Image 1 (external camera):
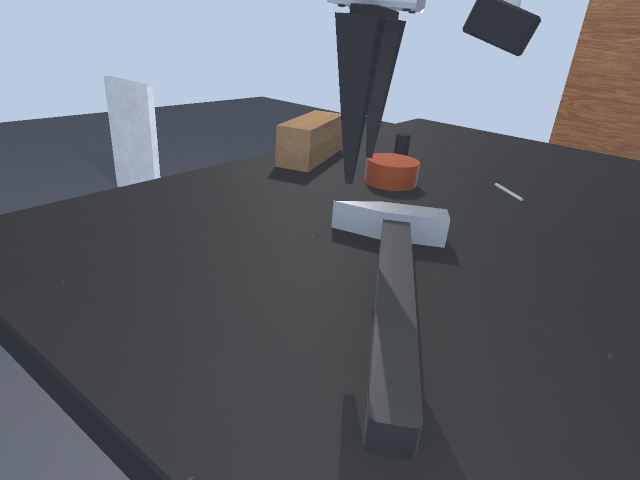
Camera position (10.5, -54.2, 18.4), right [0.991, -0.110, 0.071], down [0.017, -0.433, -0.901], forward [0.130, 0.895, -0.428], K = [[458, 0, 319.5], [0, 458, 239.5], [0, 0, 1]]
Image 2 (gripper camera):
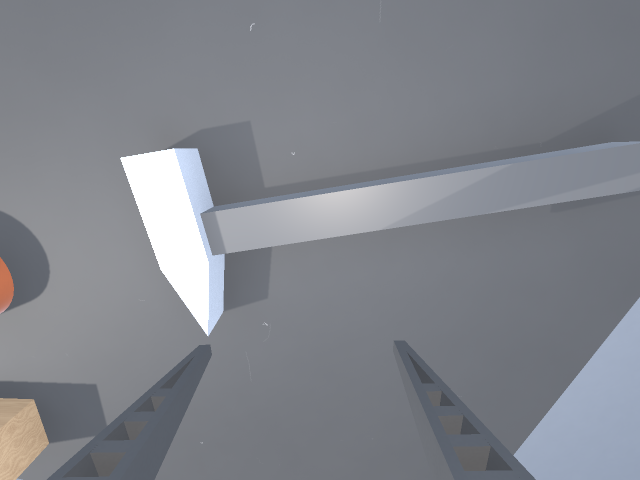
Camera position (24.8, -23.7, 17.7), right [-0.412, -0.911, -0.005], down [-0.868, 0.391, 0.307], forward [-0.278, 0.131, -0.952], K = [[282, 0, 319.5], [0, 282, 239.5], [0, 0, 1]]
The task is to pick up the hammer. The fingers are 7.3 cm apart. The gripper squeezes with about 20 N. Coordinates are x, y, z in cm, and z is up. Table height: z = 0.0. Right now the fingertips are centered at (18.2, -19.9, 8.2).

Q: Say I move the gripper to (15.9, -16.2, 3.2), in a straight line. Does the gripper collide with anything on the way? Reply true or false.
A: false
